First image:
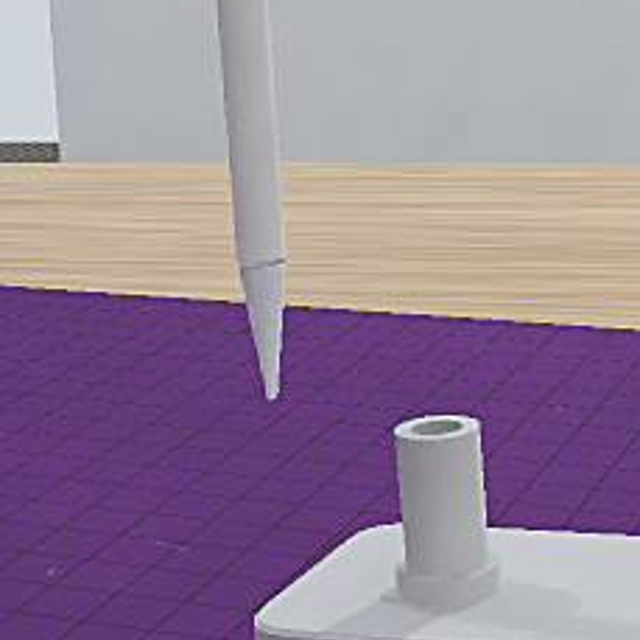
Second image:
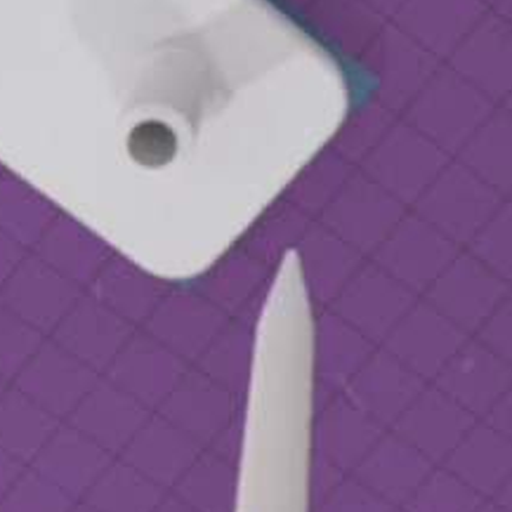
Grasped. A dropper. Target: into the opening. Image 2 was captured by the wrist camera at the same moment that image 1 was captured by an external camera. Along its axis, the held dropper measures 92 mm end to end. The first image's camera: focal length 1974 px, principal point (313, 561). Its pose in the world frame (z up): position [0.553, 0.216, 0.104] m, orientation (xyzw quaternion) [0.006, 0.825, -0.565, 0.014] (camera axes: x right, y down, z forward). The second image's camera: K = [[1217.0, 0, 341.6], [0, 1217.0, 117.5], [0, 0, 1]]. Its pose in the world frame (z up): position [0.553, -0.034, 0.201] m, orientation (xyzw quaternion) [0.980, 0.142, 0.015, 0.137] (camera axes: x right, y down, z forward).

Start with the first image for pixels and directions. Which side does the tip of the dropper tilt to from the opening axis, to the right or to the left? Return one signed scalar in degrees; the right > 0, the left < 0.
-1.7
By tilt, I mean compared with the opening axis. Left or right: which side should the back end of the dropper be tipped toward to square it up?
Left
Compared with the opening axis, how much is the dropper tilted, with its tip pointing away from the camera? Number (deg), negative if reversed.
-4.0
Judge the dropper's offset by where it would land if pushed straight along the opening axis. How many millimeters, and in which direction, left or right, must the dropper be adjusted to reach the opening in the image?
27.4 mm, right
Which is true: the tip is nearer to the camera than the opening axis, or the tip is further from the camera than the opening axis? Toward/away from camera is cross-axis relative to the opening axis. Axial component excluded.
Further
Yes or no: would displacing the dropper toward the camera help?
Yes
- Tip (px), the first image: (272, 398)
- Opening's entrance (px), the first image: (436, 427)
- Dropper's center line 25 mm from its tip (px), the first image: (261, 252)
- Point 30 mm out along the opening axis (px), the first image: (422, 249)
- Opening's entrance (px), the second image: (152, 144)
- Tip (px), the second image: (291, 254)
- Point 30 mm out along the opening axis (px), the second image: (131, 214)
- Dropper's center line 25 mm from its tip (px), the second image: (285, 333)
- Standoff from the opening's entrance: 4.8 mm
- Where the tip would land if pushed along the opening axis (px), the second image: (291, 242)
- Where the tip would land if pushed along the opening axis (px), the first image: (275, 425)
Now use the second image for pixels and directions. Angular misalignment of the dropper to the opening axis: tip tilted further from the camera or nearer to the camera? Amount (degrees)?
3.8° nearer
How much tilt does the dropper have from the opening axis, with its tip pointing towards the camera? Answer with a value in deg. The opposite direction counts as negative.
3.8
